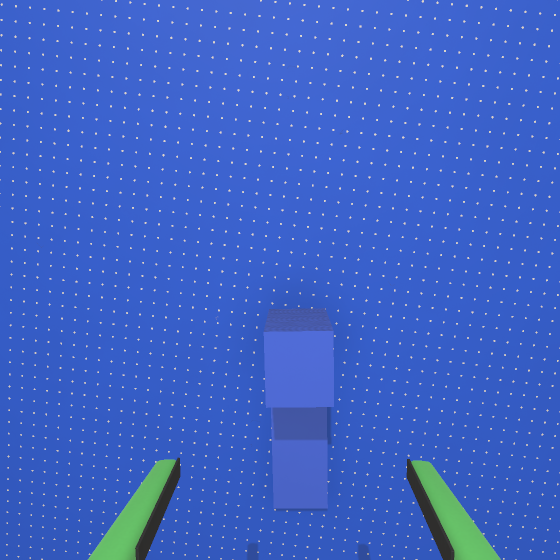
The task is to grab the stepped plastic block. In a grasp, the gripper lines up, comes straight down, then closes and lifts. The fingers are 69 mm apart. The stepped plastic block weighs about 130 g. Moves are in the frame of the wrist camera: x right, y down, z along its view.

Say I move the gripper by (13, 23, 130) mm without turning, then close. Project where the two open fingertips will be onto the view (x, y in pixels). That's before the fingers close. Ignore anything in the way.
(250, 412) and (364, 413)

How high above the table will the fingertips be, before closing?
54 mm

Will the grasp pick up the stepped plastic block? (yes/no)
no
